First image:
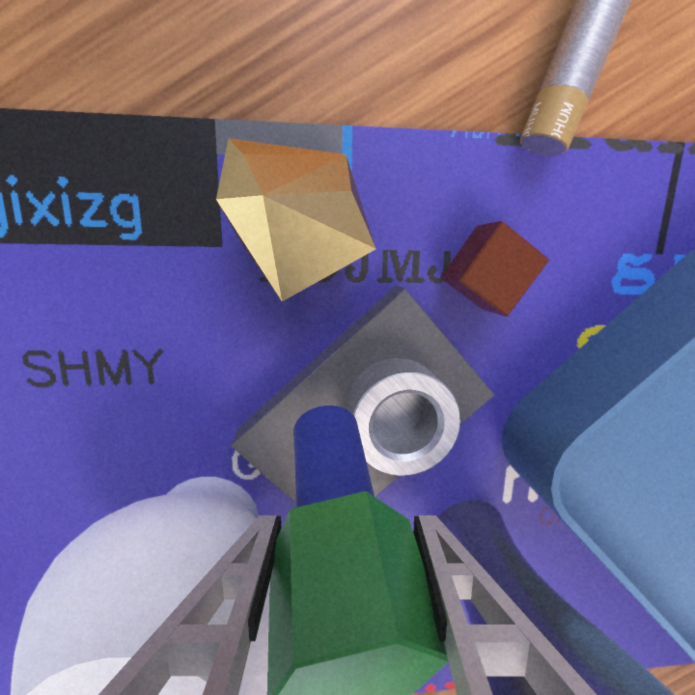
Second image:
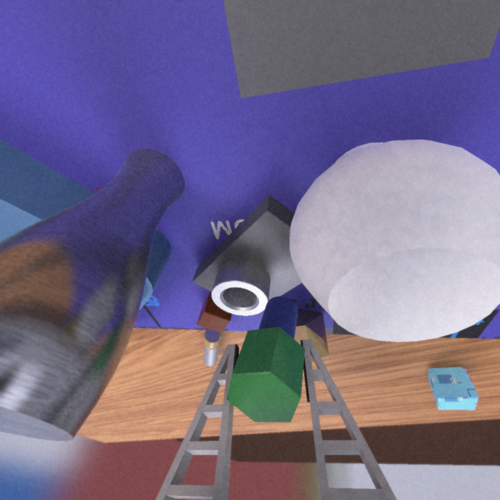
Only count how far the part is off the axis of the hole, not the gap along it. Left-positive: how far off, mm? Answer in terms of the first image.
21.6 mm
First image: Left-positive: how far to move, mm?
-21.6 mm
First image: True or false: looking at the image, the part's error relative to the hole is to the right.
False
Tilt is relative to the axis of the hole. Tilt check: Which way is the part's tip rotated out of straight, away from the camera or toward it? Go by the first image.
The tip is rotated 20° toward the camera.
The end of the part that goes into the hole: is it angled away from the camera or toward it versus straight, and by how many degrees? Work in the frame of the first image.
Toward the camera, 20°
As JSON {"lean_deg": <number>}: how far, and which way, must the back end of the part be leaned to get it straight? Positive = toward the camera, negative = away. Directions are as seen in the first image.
{"lean_deg": 20}
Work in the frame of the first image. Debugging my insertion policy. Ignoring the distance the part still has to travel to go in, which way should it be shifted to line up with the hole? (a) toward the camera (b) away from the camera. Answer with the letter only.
b
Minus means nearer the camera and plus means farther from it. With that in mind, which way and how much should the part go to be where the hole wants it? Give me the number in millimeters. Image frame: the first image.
+9.8 mm
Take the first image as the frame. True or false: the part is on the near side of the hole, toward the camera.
True
